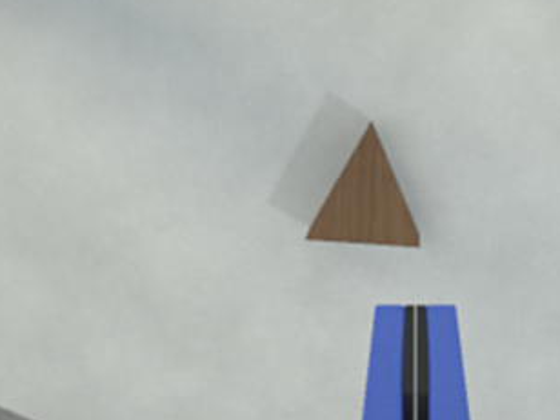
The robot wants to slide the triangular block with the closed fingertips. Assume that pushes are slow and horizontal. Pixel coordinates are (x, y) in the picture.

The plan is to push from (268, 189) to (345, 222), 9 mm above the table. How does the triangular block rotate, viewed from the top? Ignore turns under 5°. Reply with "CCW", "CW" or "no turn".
CCW
